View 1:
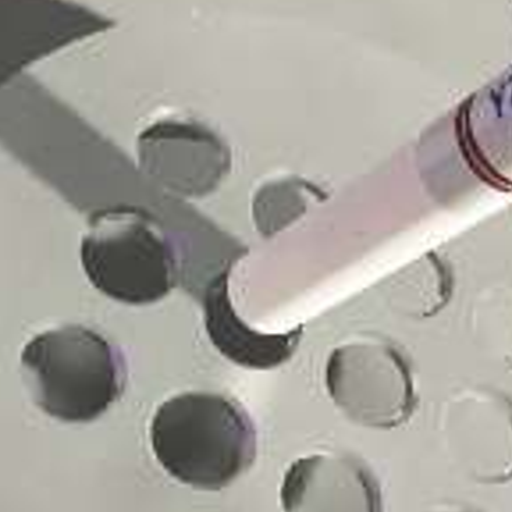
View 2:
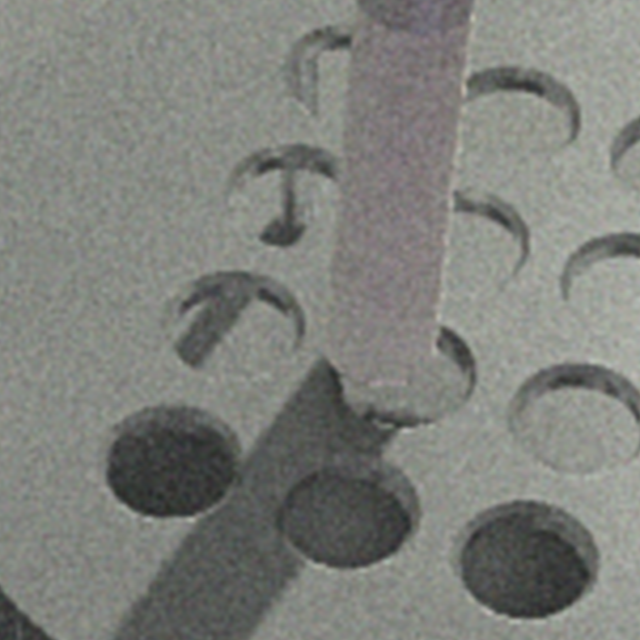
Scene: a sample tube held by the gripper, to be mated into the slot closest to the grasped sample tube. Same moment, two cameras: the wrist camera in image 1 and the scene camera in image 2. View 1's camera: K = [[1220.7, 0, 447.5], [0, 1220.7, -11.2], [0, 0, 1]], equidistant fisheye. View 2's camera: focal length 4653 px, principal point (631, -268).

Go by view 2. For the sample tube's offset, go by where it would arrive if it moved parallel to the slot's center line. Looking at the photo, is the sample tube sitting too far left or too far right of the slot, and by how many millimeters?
Too far left, 3 mm
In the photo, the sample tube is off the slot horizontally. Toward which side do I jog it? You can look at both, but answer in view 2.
The right side
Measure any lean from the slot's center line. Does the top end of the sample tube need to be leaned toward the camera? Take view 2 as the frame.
Yes
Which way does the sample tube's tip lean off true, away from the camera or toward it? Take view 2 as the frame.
Toward
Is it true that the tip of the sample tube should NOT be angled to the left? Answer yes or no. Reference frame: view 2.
yes
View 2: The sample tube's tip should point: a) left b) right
b
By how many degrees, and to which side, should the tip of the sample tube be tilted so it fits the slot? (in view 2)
3° to the right
